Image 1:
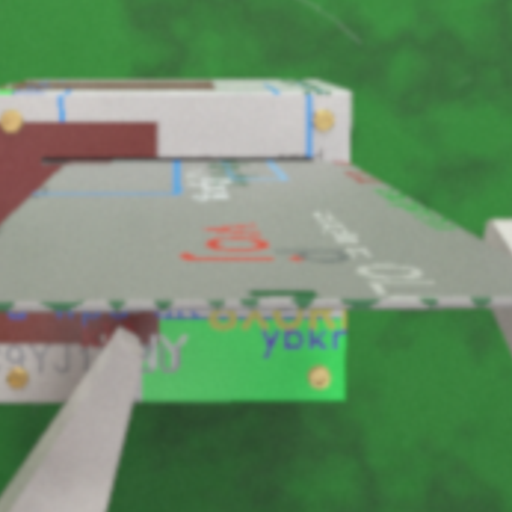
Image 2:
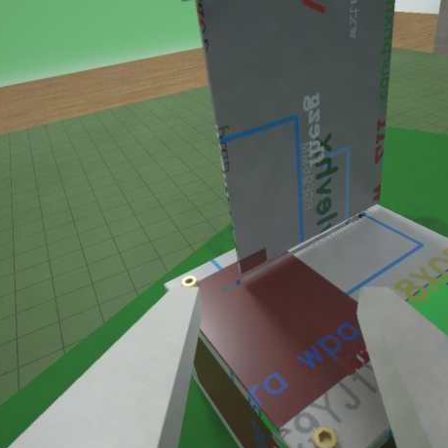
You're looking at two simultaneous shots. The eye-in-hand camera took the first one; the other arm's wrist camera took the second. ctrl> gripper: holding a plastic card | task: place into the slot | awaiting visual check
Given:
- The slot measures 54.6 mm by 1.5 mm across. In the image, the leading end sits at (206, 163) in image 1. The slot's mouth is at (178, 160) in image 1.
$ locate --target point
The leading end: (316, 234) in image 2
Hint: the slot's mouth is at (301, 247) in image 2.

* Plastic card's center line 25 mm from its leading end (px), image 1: (213, 184)
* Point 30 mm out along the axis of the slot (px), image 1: (175, 191)
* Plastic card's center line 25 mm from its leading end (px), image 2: (314, 155)
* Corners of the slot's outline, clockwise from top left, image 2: (223, 288), (362, 212), (366, 214), (226, 291)
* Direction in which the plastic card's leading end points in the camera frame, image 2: [0.10, 0.84, 0.54]
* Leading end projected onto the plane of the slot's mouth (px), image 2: (316, 240)
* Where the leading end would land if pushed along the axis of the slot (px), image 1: (206, 161)

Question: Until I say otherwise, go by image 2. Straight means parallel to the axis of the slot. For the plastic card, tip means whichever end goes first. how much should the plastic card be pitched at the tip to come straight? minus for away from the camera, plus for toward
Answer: -2°

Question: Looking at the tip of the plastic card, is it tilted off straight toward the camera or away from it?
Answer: Toward

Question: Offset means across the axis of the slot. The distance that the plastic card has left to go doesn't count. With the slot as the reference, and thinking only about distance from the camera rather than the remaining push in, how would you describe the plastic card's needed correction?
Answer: Closer to the camera

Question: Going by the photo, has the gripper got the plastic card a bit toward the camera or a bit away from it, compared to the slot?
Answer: A bit away from the camera, 3.4 mm.

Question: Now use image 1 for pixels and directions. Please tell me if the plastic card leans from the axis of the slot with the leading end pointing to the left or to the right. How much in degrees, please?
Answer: 1° left
